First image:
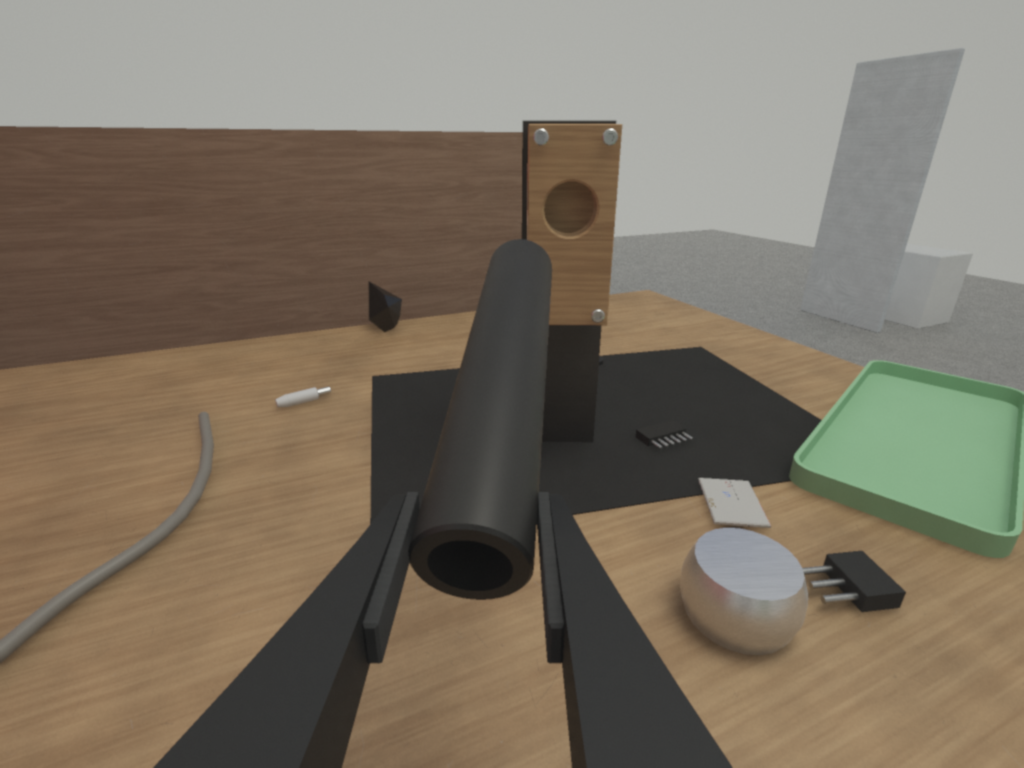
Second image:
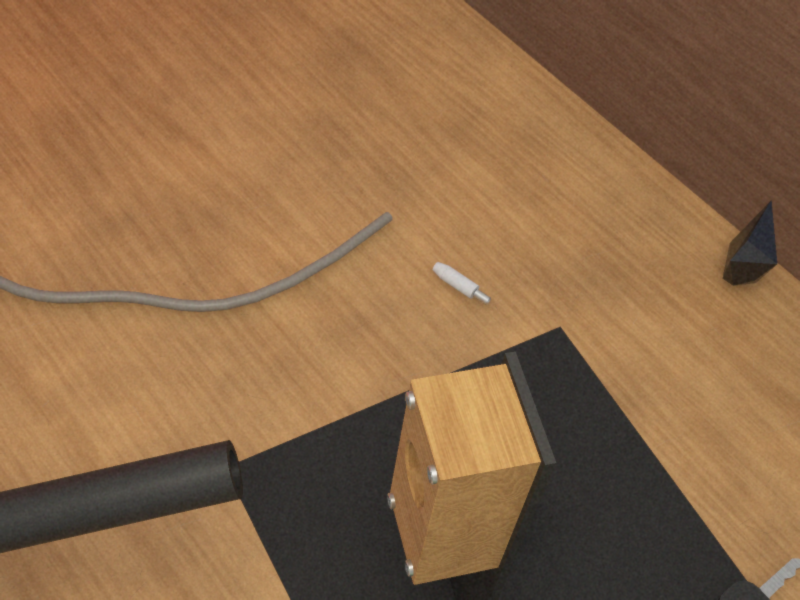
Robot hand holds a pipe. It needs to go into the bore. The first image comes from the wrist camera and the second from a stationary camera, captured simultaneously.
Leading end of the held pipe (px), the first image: (520, 269)
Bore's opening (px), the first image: (570, 209)
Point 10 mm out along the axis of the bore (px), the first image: (572, 212)
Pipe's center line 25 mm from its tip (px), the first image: (515, 301)
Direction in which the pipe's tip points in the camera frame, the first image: [0.09, -0.61, 0.79]
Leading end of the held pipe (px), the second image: (234, 469)
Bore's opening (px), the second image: (414, 474)
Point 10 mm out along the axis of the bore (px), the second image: (389, 479)
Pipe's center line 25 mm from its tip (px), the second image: (173, 483)
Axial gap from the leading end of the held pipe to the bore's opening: 0.066 m
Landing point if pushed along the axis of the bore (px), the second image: (396, 440)
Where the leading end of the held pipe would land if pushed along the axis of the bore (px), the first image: (521, 241)
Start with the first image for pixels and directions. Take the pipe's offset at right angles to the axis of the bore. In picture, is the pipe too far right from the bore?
No
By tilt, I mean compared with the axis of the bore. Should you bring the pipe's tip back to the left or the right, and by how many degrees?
The left, 4°
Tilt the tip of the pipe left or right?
Left
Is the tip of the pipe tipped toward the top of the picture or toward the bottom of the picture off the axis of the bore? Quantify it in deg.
13 degrees up
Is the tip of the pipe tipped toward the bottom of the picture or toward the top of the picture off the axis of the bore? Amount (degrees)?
13 degrees up
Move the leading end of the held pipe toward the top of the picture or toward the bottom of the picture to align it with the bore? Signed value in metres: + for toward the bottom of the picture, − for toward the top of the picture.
-0.015
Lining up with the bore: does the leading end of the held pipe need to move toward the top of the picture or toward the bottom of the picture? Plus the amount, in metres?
0.015 m up
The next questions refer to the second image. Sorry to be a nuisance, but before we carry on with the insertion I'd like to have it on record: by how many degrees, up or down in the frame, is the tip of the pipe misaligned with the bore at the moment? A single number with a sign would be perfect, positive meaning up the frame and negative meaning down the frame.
+2°
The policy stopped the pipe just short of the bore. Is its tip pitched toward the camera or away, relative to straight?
Its tip is pitched toward the camera.
